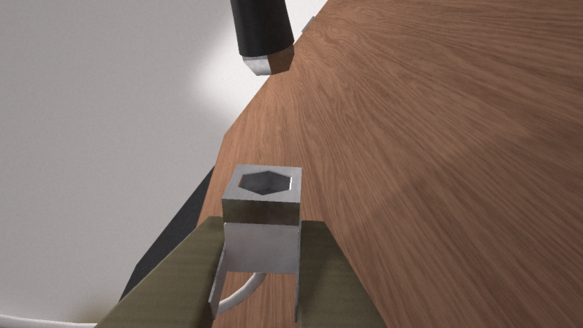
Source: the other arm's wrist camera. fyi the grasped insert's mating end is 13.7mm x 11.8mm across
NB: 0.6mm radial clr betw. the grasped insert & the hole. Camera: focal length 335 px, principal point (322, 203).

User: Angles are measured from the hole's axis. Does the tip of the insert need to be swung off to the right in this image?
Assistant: No.

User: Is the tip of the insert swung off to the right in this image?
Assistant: Yes.

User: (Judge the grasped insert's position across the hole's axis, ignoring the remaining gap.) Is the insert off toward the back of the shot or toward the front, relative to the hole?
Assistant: Toward the back

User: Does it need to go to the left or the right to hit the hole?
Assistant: left

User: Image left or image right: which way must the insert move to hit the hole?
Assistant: Image left

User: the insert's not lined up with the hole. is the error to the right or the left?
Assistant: to the right
